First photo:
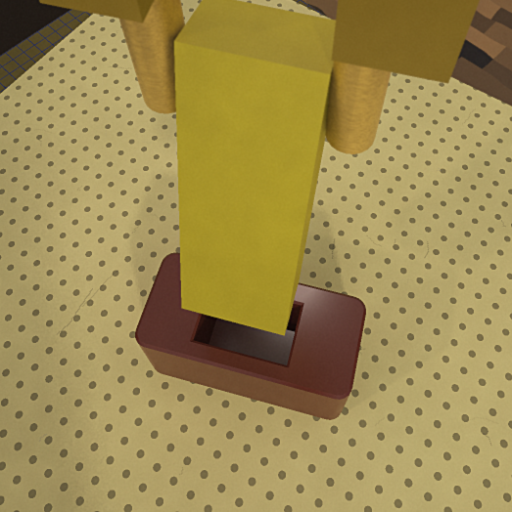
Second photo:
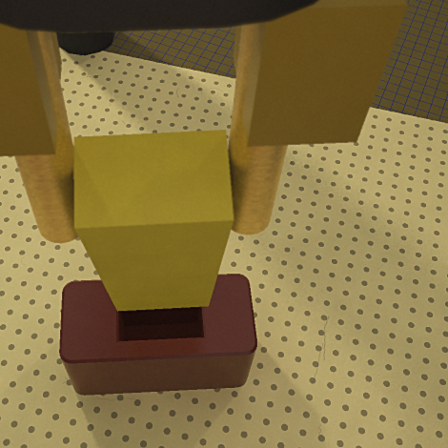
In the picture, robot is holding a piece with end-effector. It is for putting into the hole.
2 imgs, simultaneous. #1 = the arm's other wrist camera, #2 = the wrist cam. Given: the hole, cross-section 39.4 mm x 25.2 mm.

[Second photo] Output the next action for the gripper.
Tilt the piece's back end 15° to the far side, pivoting on its bottom. Move the piece 1.1 mm left. Then guide it straight in.
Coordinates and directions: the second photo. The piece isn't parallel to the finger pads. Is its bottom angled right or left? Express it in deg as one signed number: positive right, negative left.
1
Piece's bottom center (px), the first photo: [241, 294]
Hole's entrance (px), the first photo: [248, 321]
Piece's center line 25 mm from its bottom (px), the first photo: [245, 252]
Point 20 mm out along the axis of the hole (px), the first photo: [246, 306]
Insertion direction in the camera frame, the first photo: [-0.01, 0.55, 0.83]
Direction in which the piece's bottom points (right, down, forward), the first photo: [-0.09, 0.74, 0.66]
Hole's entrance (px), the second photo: [160, 313]
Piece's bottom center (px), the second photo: [161, 280]
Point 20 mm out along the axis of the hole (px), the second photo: [159, 294]
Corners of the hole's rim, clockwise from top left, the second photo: [118, 291], [200, 287], [204, 336], [118, 340]
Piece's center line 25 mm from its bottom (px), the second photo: [160, 266]
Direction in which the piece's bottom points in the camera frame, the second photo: [0.00, 0.29, 0.96]
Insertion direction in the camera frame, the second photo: [0.00, 0.53, 0.85]
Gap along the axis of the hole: 32.8 mm
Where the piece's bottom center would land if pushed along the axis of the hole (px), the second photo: [162, 313]
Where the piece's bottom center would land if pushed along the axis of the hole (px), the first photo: [245, 321]
